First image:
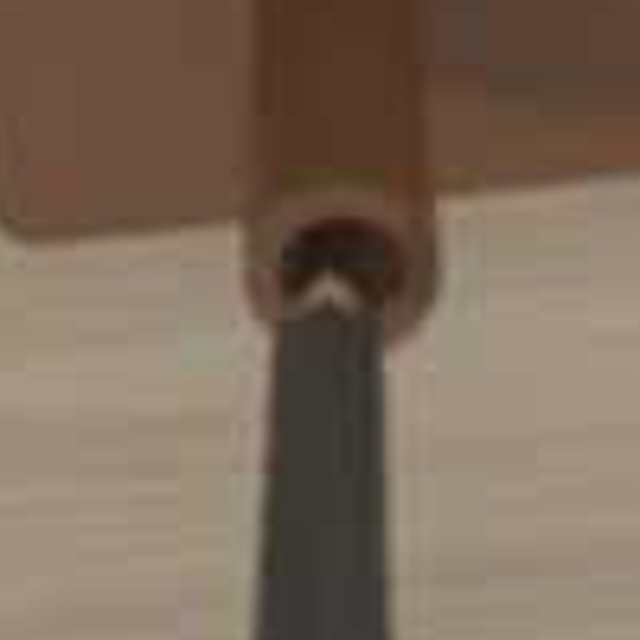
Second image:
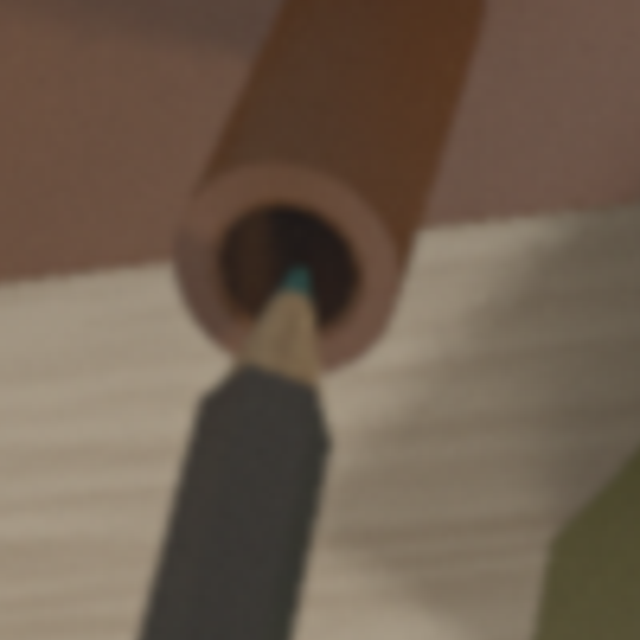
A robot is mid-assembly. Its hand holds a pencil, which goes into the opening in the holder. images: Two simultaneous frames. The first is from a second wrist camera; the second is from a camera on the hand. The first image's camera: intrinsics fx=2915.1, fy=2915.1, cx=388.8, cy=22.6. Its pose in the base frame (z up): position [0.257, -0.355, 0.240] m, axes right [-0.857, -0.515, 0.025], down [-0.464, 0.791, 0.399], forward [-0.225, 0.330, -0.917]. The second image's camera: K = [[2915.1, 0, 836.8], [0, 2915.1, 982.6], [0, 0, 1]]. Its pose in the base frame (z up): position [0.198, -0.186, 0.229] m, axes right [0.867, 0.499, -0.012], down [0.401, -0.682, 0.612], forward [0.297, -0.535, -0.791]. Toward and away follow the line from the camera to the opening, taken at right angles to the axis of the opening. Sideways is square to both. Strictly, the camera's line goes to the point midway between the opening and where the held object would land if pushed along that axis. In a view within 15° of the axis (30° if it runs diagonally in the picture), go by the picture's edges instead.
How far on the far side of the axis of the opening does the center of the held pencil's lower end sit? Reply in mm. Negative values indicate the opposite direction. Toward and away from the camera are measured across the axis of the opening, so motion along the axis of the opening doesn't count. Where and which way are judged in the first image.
0.0
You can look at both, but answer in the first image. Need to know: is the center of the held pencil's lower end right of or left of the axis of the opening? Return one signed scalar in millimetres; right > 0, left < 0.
-0.9
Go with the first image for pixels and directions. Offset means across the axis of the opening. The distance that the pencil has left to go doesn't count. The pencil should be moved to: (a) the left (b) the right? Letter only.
b
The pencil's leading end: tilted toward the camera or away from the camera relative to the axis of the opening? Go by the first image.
Away
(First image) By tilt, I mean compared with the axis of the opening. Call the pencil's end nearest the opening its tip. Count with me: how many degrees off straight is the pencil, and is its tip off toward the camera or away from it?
9 degrees, away from the camera.
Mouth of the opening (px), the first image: (342, 275)
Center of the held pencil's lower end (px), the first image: (329, 276)
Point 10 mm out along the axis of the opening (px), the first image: (343, 345)
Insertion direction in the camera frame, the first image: [-0.02, -0.40, 0.92]
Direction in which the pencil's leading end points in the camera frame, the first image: [-0.02, -0.25, 0.97]
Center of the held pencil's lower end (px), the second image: (299, 274)
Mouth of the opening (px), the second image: (286, 273)
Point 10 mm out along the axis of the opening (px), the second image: (259, 343)
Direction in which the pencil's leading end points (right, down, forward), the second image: [0.00, -0.73, 0.69]
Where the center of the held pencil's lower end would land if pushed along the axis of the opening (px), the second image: (300, 273)
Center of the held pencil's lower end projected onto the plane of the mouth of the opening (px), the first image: (329, 275)
